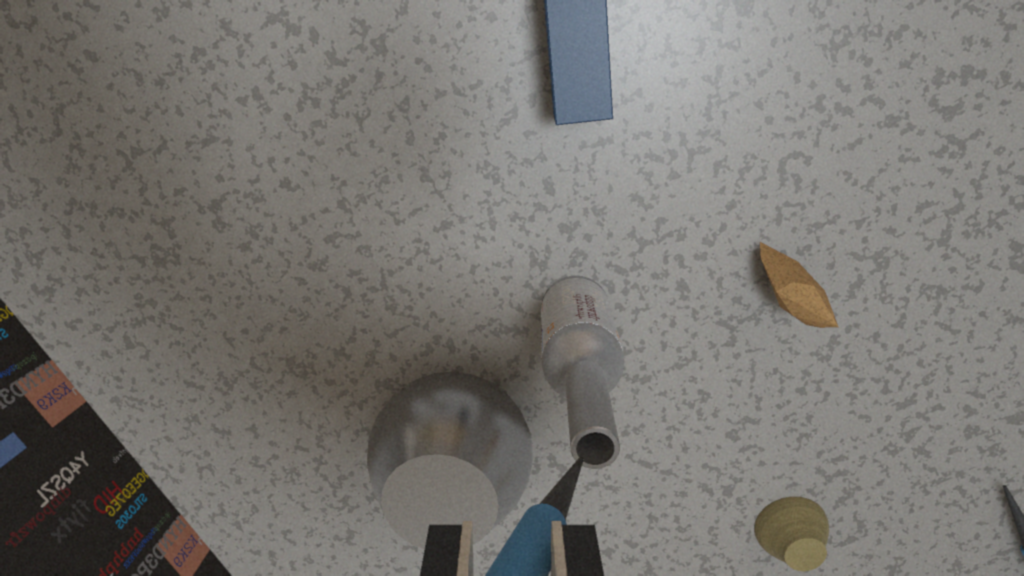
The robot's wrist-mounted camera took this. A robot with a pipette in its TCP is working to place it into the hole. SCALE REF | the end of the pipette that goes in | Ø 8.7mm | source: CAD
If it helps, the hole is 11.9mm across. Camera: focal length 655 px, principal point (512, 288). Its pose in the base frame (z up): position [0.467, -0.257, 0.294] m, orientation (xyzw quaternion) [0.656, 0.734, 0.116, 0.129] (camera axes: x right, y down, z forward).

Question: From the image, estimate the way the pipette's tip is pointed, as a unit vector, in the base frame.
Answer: [0.20, 0.28, -0.94]
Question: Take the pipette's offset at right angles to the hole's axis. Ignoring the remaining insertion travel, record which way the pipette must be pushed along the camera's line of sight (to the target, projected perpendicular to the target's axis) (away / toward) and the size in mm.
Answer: Toward, 1.4 mm
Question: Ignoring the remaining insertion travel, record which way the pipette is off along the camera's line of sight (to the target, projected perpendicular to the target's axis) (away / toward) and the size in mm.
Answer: Away, 1.4 mm
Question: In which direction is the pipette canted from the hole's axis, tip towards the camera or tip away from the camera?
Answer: Away
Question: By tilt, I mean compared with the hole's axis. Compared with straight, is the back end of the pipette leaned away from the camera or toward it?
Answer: Toward the camera
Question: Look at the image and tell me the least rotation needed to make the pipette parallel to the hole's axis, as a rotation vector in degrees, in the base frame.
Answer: [-16, 12, 0]
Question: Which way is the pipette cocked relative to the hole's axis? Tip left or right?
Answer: Right
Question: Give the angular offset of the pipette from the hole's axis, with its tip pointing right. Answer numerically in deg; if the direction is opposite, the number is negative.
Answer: +13
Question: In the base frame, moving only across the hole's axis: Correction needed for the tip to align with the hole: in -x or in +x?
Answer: -x
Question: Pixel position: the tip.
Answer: (580, 459)
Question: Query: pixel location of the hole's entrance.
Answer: (595, 448)
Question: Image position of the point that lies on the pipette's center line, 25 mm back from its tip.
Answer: (563, 491)
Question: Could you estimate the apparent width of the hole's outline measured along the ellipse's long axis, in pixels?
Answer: 38
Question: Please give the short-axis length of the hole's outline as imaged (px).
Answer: 33
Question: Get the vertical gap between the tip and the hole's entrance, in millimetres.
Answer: 2.9
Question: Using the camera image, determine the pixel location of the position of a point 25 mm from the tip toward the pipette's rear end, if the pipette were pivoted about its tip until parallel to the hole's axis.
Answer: (586, 513)
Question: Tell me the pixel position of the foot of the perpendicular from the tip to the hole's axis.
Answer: (596, 454)
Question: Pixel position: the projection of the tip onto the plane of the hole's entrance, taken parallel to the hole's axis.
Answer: (580, 454)
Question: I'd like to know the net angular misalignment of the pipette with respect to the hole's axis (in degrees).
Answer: 20
